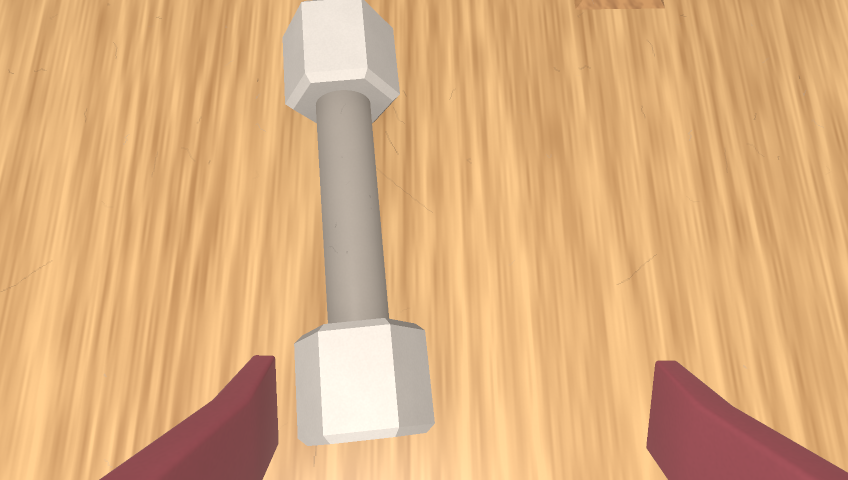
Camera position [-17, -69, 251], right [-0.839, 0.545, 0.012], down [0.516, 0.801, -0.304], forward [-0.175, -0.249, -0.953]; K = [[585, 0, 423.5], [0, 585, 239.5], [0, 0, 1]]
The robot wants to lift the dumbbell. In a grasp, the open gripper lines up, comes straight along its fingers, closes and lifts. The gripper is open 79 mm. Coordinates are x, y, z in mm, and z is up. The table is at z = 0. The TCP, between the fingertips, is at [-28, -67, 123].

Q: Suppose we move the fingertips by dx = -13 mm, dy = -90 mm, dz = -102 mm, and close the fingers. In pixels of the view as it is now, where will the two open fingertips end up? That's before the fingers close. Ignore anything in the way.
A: [256, 207] and [445, 209]

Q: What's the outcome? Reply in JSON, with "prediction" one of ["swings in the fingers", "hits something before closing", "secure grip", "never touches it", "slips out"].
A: {"prediction": "secure grip"}

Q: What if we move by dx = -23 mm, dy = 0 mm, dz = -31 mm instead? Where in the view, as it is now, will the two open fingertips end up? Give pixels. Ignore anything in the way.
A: [378, 358] and [671, 362]

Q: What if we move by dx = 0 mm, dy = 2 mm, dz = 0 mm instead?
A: [282, 407] and [656, 411]
